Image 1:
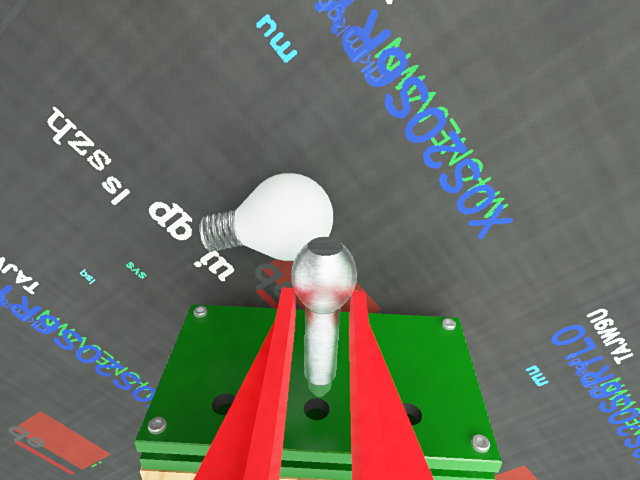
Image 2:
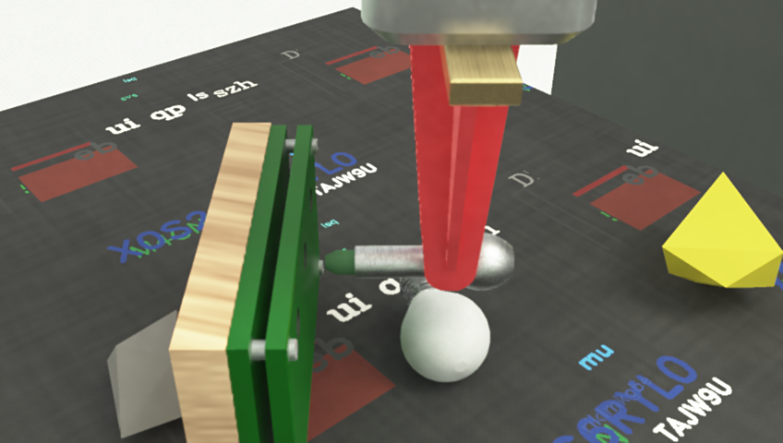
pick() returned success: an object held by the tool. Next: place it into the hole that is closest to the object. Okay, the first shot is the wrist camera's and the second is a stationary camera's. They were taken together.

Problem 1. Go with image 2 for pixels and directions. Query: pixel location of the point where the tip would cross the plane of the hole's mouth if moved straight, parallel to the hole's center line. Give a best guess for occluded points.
(305,262)
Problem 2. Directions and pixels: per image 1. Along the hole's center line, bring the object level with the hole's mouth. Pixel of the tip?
(318,403)
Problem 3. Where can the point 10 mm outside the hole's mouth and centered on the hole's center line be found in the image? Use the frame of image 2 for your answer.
(337,255)
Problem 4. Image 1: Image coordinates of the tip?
(319,391)
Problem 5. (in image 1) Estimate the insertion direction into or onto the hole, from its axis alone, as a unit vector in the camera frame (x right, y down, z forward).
[-0.03, 0.84, 0.54]
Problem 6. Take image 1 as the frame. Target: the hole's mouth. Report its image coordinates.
(316,408)
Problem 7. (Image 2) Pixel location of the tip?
(325,262)
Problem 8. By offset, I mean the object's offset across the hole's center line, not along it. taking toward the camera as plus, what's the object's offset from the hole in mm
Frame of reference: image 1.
-2.1 mm
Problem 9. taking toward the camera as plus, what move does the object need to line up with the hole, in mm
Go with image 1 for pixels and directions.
+2.1 mm
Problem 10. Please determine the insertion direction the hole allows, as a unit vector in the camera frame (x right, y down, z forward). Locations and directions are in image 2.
[-1.00, 0.01, -0.02]
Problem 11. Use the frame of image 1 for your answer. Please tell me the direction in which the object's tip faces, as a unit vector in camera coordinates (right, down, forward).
[-0.03, 0.84, 0.54]
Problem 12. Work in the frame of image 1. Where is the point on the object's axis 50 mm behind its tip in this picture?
(324,270)
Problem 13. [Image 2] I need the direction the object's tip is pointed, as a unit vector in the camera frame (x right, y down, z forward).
[-1.00, 0.01, -0.02]
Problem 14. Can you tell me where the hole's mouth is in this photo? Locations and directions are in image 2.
(305,255)
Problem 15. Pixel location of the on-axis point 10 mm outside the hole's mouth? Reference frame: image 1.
(317,389)
